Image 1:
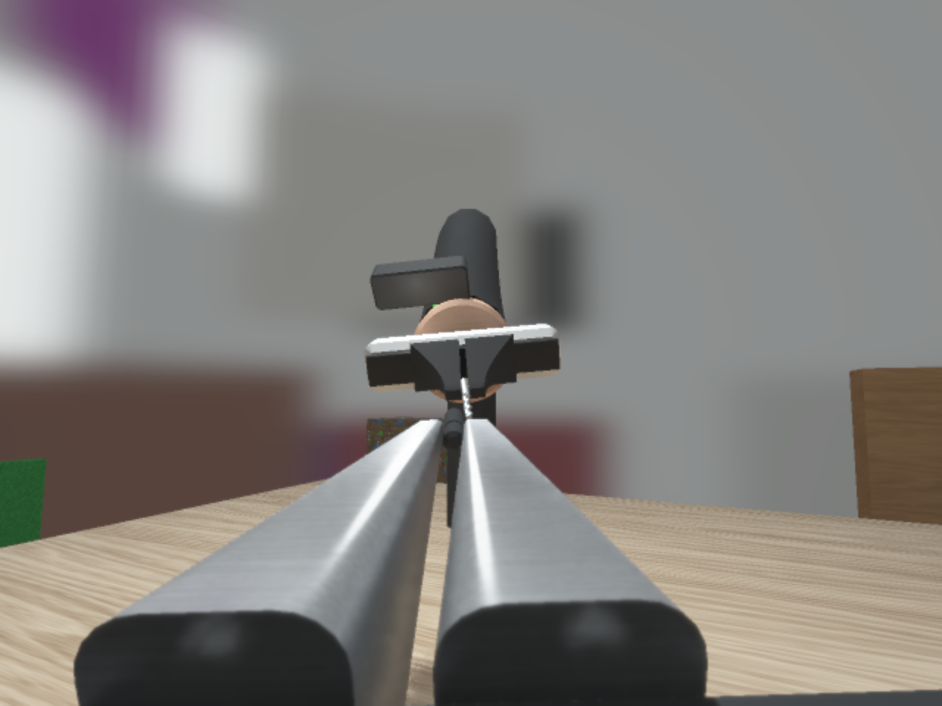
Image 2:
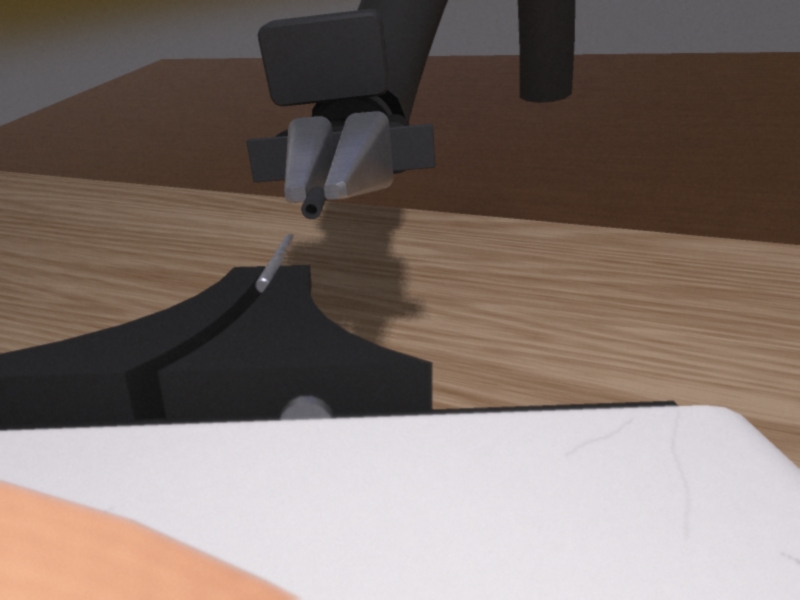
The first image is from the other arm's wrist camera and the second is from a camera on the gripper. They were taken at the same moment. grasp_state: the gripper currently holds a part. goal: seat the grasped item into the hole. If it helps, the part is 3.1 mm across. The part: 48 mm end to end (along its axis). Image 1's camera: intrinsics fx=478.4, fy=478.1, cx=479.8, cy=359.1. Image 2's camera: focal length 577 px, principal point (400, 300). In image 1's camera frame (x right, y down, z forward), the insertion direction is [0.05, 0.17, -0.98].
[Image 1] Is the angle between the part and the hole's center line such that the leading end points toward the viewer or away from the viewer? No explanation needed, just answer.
away

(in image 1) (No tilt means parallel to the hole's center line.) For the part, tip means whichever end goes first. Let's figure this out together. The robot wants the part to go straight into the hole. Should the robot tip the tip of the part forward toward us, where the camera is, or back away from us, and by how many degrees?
Forward toward us, 4 degrees.

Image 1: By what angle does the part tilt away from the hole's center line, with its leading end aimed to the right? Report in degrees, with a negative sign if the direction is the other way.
1

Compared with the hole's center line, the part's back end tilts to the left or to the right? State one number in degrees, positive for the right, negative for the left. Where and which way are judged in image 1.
-1

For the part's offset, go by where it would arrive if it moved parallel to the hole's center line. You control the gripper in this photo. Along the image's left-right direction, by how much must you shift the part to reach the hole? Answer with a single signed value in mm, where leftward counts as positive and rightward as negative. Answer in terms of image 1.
+5.3 mm

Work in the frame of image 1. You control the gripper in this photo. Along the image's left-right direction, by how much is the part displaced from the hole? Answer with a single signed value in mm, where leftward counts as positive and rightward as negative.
-5.3 mm

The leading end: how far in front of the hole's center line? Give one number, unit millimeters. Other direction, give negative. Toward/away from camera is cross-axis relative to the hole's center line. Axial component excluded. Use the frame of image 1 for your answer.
-5.1

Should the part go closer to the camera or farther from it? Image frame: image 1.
Closer
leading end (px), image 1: (470, 419)
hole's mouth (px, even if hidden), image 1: (454, 417)
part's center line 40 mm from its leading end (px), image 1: (464, 387)
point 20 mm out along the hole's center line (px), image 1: (454, 401)
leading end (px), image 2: (290, 238)
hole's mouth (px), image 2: (311, 209)
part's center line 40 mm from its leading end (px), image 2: (269, 275)
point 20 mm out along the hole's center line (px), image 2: (304, 225)
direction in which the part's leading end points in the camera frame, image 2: [-0.07, -0.30, 0.95]
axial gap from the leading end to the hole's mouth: 13.0 mm
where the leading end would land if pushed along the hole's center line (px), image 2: (295, 227)
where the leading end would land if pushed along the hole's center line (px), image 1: (471, 431)
